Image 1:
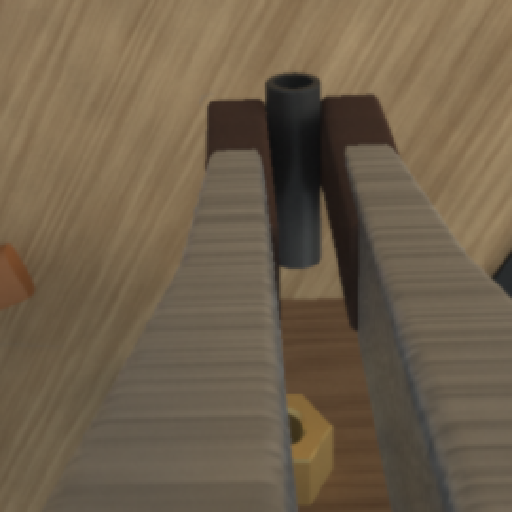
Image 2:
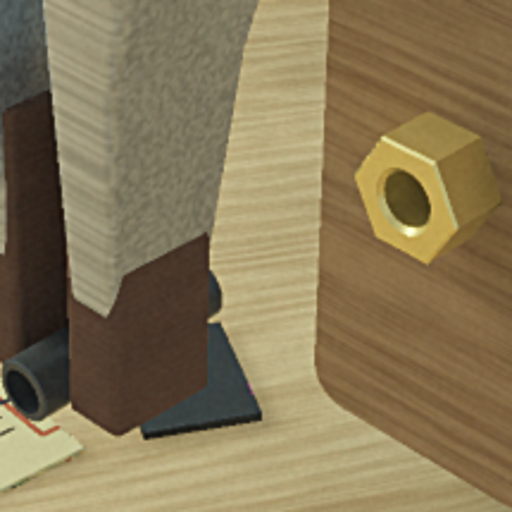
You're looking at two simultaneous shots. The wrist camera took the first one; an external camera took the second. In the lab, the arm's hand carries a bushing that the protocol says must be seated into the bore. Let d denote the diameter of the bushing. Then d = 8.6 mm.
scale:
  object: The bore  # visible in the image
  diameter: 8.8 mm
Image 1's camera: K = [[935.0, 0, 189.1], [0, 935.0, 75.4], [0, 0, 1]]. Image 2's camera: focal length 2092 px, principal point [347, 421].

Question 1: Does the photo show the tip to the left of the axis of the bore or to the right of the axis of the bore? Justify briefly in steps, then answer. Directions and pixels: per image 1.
Tip at [295, 255], bore at [278, 425]
Gap along the axis ≈ 37.2 mm
Pushed straight in, it lands at [298, 433]
Its miss has a component of 19.2 px to the right
Scale that way ≈ 5.58 px/mm
Offset = 19.2 / 5.58 = 3.4 mm
Answer: right

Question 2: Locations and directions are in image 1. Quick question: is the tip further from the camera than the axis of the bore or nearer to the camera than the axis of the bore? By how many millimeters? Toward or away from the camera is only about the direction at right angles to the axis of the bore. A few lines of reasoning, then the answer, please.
Image 1: tip at [295, 255], bore at [278, 425]
Image 2: tip at [199, 286], bore at [403, 201]
Let g be the gap along the axis, d the offset away from image 1's camera, and s the offset to the right in image 1
s ≈ 3.4 mm
In image 1 it looks 26.2 mm out along the axis: 0.74 g + 0.67 d - 0.01 s = 26.2
In image 2 it looks -3.7 mm across the axis (down is positive): 0.66 d - 0.75 s = -3.7
Solving: g = 37.0 mm, d = -1.7 mm
Answer: 1.7 mm nearer
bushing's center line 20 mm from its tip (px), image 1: [294, 144]
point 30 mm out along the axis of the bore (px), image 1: [275, 286]
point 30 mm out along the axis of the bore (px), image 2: [256, 287]
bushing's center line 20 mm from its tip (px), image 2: [86, 353]
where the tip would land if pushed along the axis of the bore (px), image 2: [386, 181]

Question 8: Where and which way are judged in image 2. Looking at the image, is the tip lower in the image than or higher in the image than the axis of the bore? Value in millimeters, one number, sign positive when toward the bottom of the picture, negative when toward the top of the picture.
-3.7
